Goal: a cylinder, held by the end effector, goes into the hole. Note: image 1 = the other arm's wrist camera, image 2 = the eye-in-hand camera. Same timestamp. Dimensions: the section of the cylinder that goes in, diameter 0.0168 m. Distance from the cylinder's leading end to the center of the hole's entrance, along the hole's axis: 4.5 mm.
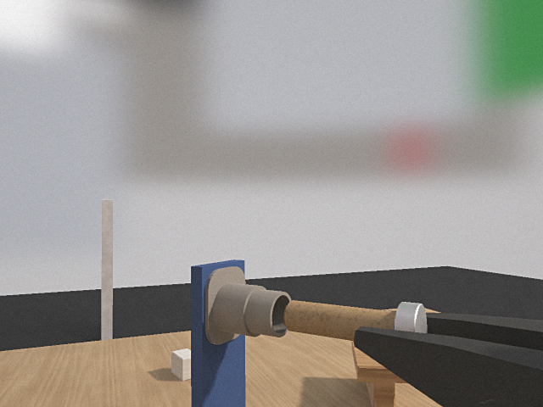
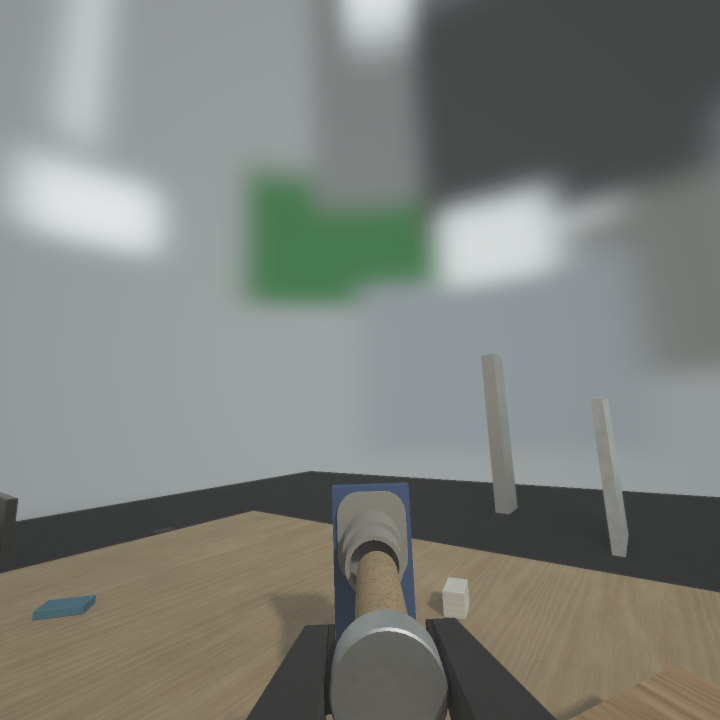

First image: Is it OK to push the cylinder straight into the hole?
Yes. It's lined up and straight, so slide it straight in.
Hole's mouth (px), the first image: [281, 314]
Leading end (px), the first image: [289, 315]
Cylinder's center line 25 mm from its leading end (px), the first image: [330, 320]
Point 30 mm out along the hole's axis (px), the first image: [330, 321]
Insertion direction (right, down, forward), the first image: [-0.85, 0.02, 0.53]
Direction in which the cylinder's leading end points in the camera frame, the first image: [-0.85, 0.02, 0.53]
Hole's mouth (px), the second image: [374, 566]
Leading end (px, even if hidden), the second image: [376, 571]
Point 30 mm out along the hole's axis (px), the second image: [376, 599]
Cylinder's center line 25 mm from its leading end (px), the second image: [379, 599]
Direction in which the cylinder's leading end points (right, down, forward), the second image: [0.01, 0.17, 0.99]
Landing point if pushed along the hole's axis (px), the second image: [376, 567]
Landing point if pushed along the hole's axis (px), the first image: [282, 314]
